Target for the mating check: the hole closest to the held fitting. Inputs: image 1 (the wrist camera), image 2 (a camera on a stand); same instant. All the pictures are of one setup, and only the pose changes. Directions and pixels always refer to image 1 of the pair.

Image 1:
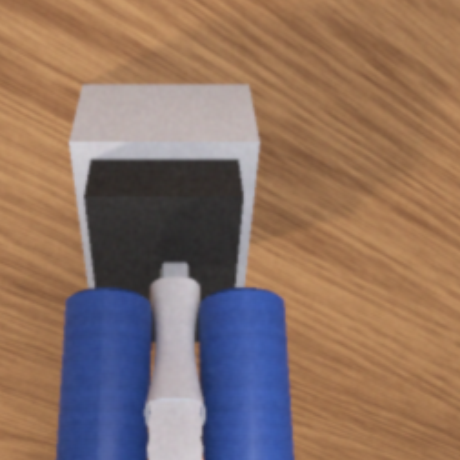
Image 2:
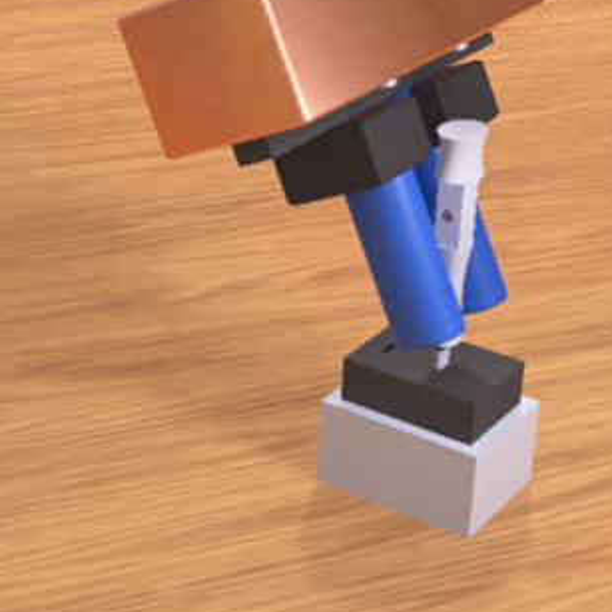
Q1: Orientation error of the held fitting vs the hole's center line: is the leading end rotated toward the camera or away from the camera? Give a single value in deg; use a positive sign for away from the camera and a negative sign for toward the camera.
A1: 0

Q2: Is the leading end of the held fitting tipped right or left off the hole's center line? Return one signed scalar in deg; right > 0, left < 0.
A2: 0

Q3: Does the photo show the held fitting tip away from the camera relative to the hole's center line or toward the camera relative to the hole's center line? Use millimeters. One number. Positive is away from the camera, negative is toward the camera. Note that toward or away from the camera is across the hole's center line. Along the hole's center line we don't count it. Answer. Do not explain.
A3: 0.0

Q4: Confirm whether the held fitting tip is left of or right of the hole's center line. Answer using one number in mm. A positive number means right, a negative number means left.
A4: 0.0

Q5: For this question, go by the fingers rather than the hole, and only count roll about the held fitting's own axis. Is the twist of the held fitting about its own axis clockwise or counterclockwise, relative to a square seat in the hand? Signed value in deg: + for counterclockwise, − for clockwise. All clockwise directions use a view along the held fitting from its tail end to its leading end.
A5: 0

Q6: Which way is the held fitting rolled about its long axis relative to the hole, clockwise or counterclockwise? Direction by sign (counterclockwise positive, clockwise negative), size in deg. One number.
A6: 0

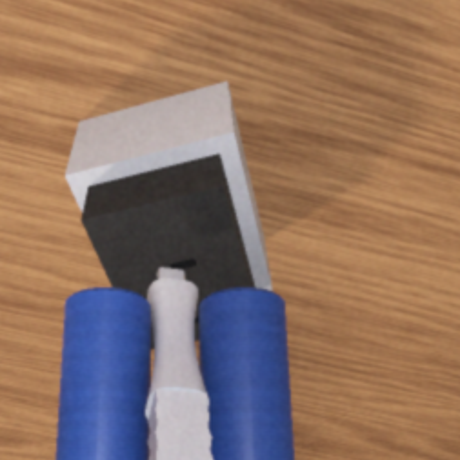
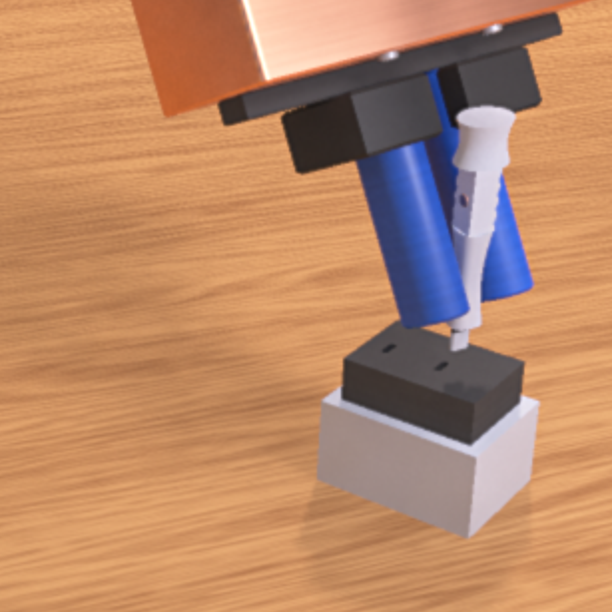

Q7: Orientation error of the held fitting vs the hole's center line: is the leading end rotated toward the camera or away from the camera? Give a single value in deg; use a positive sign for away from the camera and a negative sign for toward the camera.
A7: 4

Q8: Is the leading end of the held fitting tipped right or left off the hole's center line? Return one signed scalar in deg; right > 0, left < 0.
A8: -2

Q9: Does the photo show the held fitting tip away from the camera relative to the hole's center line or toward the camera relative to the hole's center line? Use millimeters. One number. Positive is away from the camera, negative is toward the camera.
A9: -2.8

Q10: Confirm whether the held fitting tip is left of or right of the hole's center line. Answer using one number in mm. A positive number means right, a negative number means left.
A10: -2.2

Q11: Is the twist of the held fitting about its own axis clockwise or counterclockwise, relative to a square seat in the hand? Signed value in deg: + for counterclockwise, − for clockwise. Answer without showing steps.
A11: -10

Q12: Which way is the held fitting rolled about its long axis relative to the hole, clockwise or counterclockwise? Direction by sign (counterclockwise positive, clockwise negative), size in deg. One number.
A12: -26

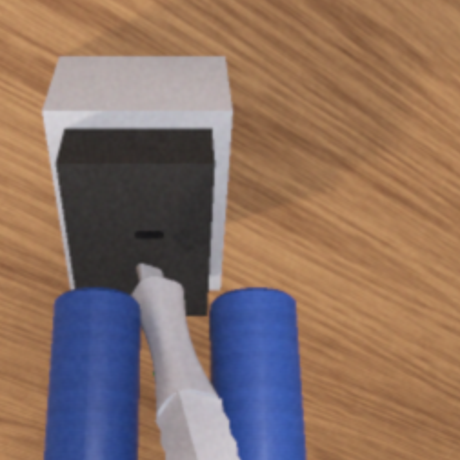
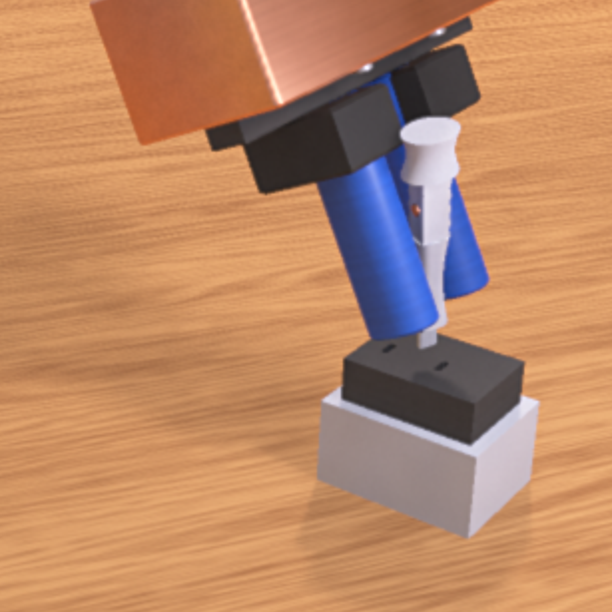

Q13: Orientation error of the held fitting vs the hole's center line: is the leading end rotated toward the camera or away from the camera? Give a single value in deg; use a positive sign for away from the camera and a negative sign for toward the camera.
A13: 3

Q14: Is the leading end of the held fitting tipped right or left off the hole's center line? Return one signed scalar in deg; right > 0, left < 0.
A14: -12

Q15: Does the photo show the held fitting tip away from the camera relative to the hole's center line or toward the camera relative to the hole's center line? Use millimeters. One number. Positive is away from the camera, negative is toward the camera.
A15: 4.4

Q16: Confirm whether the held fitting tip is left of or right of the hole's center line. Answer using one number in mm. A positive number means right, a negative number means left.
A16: 0.3

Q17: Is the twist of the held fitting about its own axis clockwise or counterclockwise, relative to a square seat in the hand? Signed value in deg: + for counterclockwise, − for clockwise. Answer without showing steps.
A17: -29

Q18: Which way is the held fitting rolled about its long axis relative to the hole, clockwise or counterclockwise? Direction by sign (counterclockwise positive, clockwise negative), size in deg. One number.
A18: -29
